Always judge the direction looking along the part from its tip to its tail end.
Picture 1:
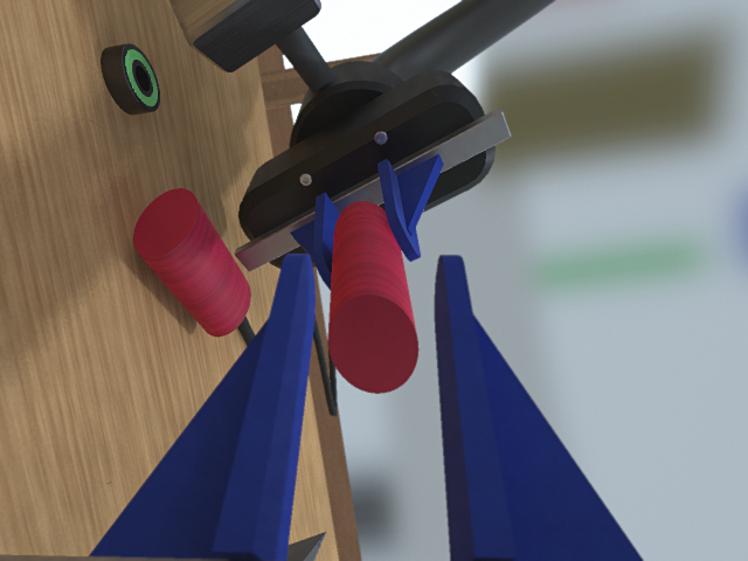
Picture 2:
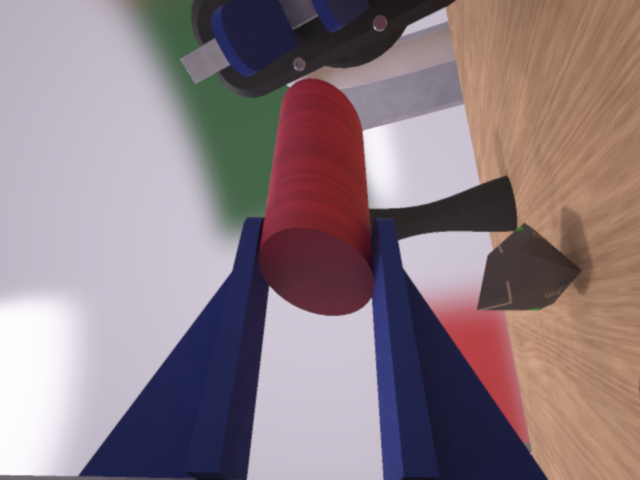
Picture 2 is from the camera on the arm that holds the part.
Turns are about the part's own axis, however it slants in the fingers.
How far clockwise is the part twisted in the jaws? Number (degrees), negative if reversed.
20
